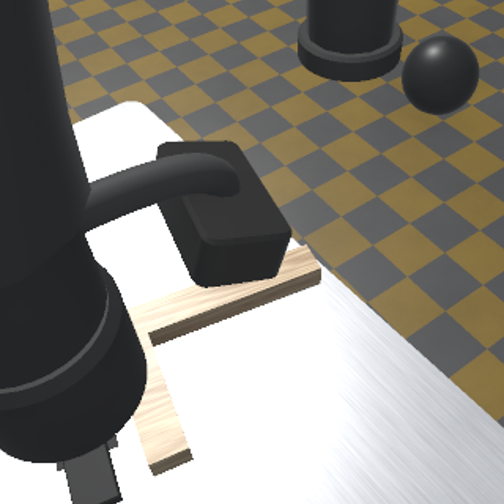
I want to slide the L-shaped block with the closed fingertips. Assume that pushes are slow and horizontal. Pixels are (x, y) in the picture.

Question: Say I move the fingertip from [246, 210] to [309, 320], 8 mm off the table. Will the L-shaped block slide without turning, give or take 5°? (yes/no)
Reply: no
